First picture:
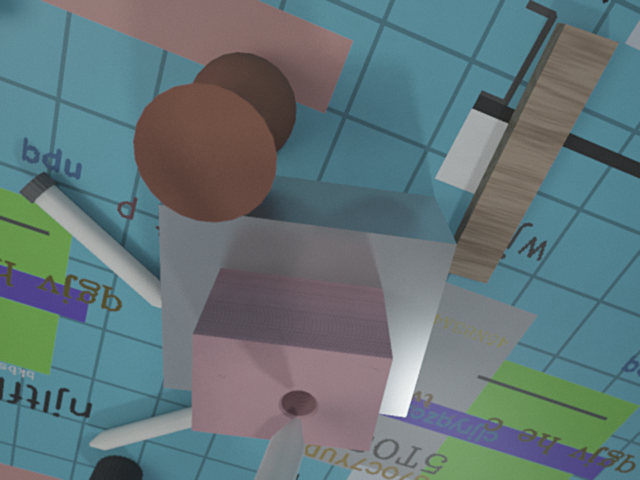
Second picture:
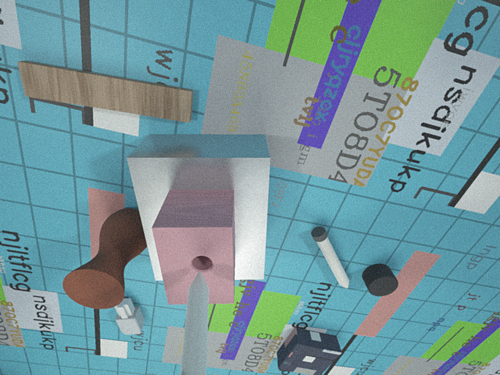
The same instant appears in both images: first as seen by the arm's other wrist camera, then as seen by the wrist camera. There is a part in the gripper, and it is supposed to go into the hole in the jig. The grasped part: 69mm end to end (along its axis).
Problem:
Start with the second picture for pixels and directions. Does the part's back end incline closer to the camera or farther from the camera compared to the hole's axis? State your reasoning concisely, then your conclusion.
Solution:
If it were straight, the part would be seen about 48° from end-on
It's seen about 60° from end-on
Its back end leans 60 - 48 = 12° farther from the camera, so its tip points closer to the camera
Answer: farther
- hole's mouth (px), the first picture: (298, 405)
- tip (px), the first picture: (297, 420)
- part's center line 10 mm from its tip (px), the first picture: (284, 453)
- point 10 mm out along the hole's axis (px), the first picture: (295, 436)
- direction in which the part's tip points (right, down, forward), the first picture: [0.25, -0.47, 0.84]
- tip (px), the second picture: (199, 273)
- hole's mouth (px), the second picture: (202, 264)
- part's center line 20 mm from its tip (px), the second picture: (196, 319)
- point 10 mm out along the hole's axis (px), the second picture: (199, 281)
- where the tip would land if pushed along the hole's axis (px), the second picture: (201, 264)
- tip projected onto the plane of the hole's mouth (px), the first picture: (298, 404)
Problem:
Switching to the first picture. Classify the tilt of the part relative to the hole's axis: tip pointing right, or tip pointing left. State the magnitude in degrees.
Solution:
12° right
